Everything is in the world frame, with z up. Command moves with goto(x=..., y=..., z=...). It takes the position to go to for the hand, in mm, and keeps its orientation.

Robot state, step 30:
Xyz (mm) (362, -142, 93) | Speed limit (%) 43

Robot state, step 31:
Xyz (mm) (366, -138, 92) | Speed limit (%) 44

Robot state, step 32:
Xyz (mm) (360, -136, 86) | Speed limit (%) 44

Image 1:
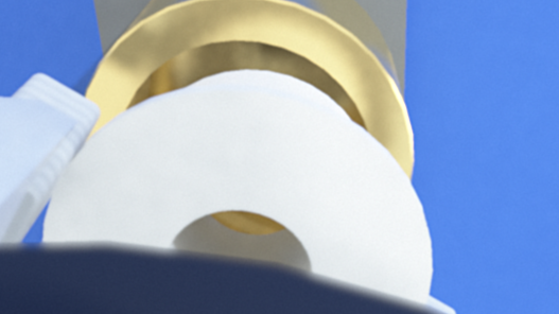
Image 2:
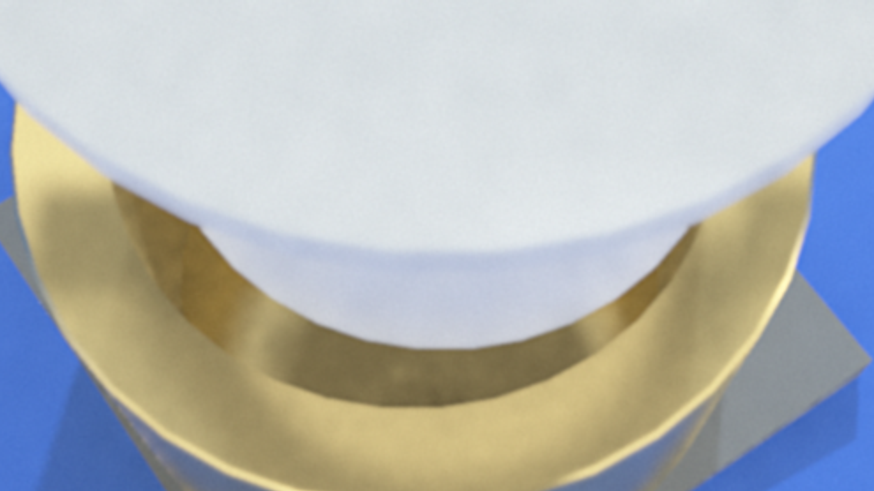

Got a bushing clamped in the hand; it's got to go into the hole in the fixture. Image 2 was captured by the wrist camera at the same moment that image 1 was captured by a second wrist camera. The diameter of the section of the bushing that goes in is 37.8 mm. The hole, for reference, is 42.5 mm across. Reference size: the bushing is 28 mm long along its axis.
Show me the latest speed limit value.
44%
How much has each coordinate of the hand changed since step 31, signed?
(-6, 2, -6)
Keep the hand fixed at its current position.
goto(x=360, y=-136, z=86)
